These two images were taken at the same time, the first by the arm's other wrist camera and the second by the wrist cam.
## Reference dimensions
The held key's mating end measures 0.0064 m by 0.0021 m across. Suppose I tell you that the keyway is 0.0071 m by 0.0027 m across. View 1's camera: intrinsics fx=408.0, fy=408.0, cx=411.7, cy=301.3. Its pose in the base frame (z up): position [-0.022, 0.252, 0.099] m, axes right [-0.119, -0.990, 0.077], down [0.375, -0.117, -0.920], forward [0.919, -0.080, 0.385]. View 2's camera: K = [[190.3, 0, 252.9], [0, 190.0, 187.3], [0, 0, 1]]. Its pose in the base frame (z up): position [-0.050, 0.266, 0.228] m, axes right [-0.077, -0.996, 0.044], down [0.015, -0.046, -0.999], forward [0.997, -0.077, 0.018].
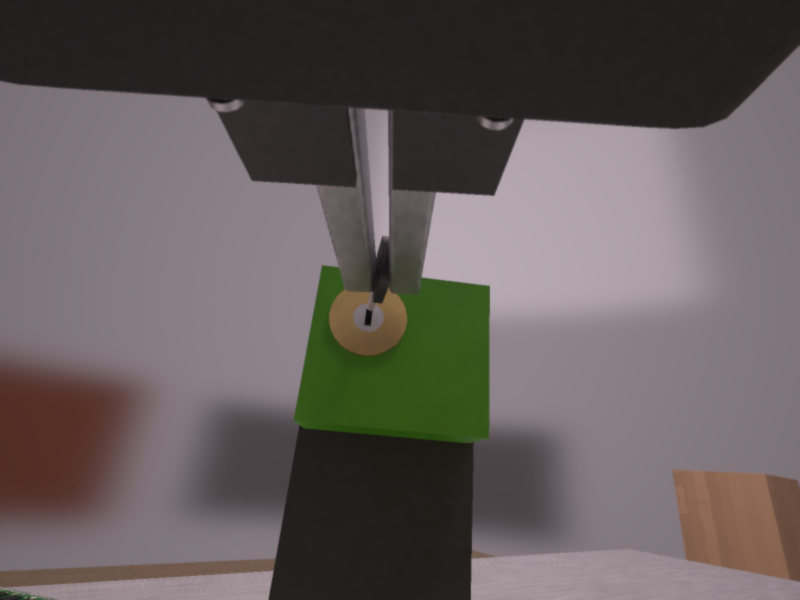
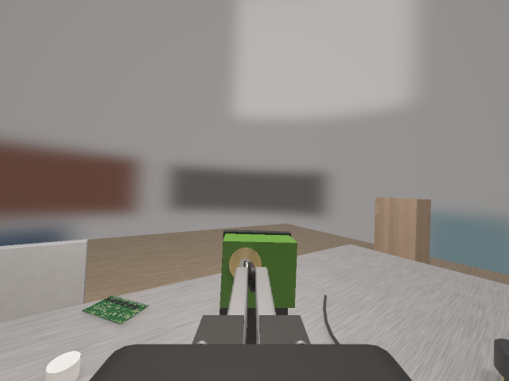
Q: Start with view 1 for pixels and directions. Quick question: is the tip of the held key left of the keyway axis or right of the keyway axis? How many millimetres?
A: right, 0.4 mm
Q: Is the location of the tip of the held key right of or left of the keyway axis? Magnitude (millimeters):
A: right, 0.4 mm
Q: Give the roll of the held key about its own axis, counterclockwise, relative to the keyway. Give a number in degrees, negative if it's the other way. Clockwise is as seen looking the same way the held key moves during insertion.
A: 2
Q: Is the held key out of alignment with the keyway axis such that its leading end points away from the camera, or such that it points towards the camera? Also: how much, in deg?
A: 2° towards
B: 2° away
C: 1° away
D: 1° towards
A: A
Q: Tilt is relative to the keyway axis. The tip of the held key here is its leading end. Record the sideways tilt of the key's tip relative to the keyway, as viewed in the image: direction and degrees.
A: Left, 6°
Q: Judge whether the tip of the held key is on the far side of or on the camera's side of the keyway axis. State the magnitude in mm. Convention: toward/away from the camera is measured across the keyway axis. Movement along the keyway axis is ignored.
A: far side, 3.0 mm
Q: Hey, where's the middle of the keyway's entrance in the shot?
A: [368, 317]
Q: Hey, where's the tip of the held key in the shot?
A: [370, 305]
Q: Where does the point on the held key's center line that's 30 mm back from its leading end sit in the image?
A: [381, 270]
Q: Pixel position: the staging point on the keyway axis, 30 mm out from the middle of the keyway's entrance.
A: [370, 287]
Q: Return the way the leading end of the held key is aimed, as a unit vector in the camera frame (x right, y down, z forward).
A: [-0.22, 0.40, 0.89]
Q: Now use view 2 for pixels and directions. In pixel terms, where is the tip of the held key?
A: [245, 263]
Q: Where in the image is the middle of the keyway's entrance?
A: [245, 264]
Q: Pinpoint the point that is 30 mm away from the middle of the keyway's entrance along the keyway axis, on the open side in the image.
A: [246, 278]
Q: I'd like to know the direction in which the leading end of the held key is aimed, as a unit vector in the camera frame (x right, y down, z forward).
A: [-0.18, 0.05, 0.98]
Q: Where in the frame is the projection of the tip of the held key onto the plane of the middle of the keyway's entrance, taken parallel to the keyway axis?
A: [245, 261]
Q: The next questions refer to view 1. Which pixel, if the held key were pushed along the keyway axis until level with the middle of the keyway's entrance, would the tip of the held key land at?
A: [369, 310]
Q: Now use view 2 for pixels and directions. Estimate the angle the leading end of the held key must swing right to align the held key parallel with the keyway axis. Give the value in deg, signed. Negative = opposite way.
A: 6
